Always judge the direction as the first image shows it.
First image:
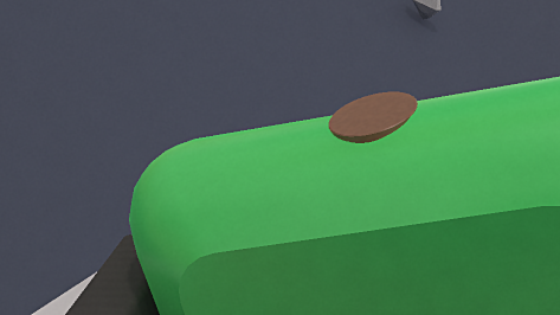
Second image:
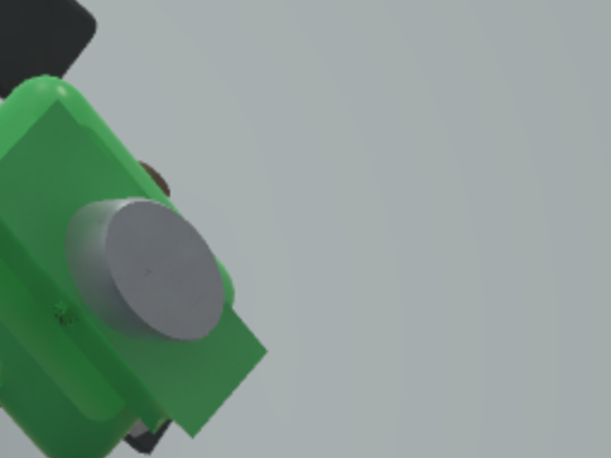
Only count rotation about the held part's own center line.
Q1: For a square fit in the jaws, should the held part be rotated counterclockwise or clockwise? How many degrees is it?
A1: 10° clockwise

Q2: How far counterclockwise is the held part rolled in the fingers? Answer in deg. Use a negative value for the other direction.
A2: 10
